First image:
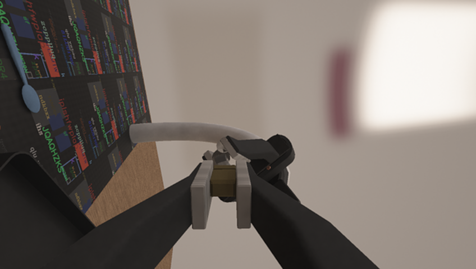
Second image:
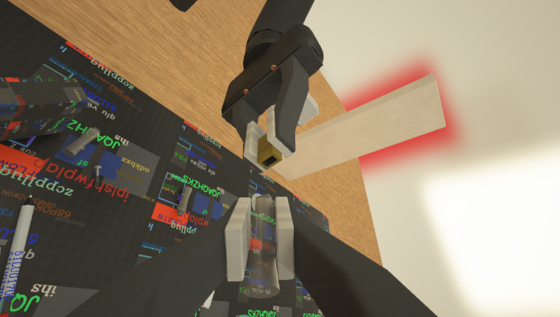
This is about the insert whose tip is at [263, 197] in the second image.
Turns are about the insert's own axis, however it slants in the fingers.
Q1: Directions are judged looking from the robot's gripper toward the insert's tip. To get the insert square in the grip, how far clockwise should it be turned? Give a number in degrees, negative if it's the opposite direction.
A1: 23

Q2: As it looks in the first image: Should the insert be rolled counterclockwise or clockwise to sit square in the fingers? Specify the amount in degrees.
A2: counterclockwise, 23 deg

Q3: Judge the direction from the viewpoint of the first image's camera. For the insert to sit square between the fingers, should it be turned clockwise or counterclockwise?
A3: counterclockwise
